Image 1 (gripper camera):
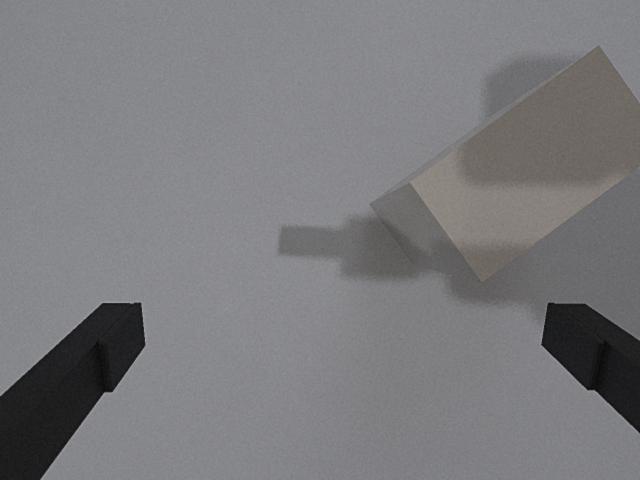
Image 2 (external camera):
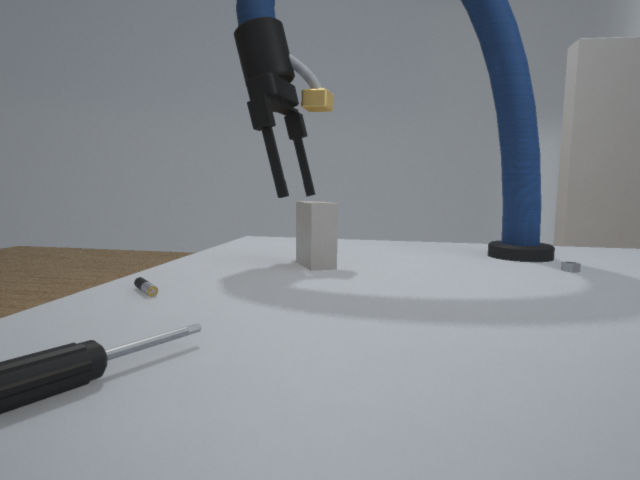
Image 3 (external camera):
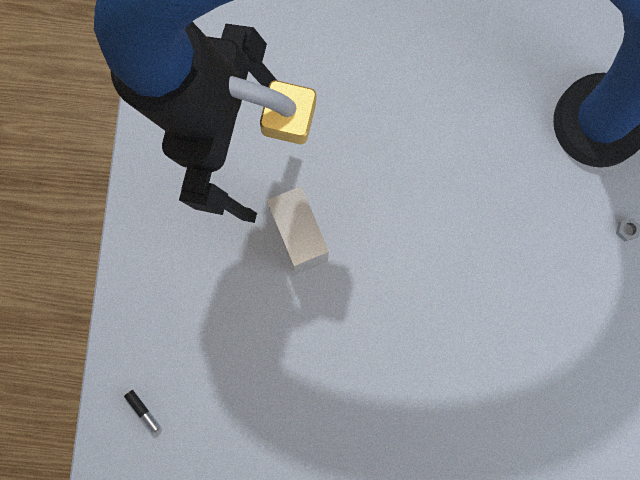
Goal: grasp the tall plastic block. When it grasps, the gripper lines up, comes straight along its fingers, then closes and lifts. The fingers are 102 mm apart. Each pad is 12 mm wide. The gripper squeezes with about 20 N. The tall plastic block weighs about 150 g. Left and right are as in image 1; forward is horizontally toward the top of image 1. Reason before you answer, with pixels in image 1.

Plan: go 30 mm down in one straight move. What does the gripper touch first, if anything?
Path of the gripper's tip: (346, 323) to (338, 305)
Height above the table: 85 mm to 56 mm
Nothing is in the way.
Answer: Nothing
